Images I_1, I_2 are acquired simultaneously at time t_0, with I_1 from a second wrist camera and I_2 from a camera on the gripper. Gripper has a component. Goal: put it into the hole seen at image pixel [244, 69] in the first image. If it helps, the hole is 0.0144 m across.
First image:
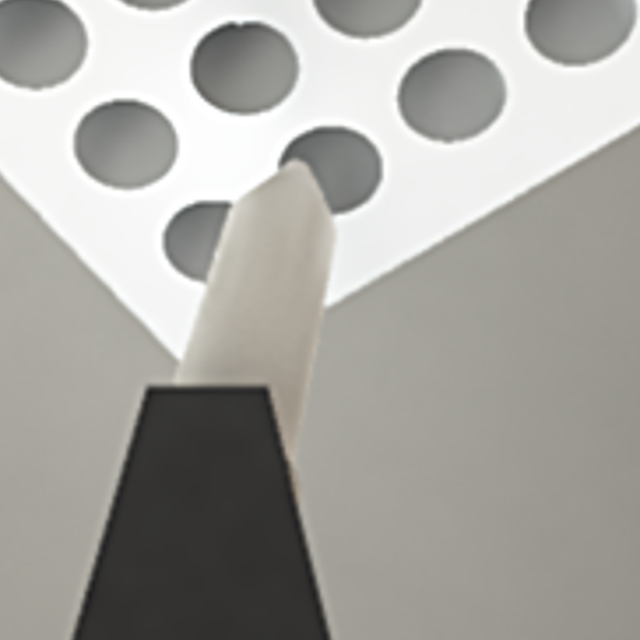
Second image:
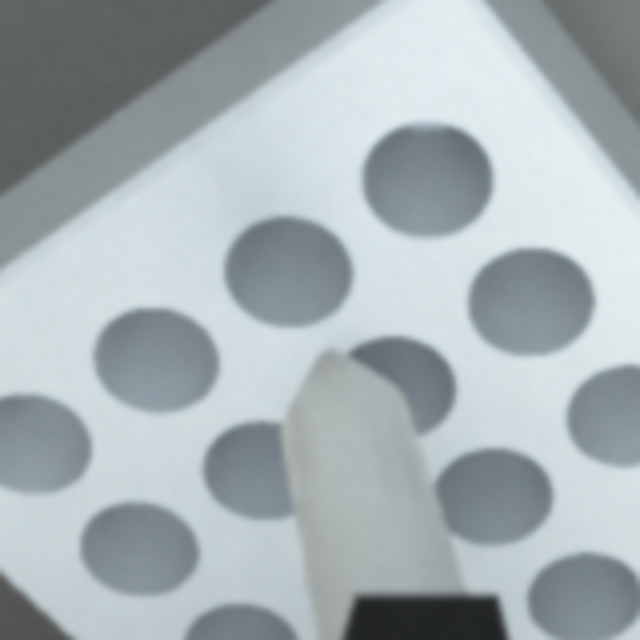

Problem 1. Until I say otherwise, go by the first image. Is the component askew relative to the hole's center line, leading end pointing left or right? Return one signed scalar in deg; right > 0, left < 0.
12
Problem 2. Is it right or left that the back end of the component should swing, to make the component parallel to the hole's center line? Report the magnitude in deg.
right, 12 degrees
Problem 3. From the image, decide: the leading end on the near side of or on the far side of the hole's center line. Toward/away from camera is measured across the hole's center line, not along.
far side
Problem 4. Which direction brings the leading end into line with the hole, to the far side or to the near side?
near side
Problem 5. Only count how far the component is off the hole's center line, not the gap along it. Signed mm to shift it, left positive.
6.0 mm
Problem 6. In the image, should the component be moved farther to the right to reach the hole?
No
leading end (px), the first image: (297, 171)
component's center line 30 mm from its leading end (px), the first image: (253, 339)
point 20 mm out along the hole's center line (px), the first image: (246, 157)
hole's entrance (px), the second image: (394, 389)
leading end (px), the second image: (329, 361)
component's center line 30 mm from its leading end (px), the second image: (376, 550)
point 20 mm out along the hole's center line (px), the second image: (389, 507)
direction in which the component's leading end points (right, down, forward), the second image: [-0.21, -0.34, 0.92]
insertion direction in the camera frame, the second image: [0.00, -0.37, 0.93]
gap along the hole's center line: 8.5 mm
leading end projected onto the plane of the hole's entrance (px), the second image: (334, 317)
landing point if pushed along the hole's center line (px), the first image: (293, 134)
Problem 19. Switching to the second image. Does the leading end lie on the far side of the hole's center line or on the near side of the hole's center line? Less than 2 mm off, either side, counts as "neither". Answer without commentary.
near side
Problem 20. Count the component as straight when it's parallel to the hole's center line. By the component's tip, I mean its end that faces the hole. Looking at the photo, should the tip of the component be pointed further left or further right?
It should be pointed further right.
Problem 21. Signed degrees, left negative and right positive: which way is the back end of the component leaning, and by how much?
+12°
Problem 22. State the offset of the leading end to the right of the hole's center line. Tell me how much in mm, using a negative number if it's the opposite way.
-7.4
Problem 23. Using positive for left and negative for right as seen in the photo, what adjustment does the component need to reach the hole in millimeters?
-7.4 mm
